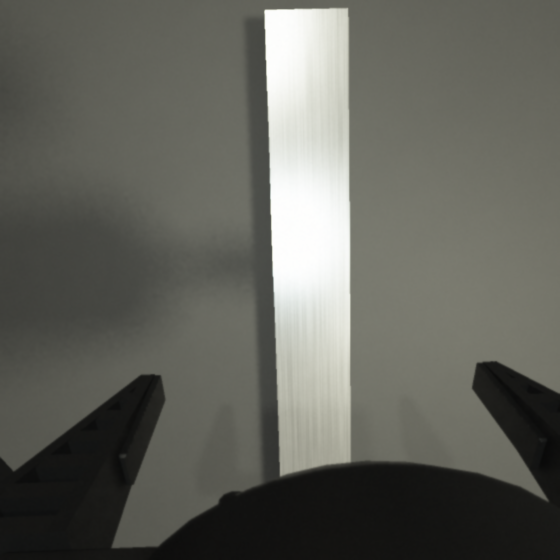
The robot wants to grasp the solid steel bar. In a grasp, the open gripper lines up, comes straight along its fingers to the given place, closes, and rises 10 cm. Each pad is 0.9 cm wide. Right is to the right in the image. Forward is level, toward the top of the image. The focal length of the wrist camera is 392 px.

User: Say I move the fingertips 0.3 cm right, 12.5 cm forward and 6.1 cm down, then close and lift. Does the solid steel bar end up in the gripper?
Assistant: No

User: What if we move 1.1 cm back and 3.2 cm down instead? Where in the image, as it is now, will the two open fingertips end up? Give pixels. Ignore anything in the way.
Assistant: (190, 380) and (427, 371)

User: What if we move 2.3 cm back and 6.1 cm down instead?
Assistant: (205, 379) and (401, 372)

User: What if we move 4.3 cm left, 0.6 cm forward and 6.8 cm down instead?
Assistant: (110, 313) and (304, 305)

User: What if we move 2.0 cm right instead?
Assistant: (235, 386) and (544, 374)

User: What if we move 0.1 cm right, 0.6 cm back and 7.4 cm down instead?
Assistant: (211, 335) and (396, 327)

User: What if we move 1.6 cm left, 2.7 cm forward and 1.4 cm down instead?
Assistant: (122, 285) and (405, 274)

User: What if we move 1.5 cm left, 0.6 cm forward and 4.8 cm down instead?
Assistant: (161, 324) and (378, 315)
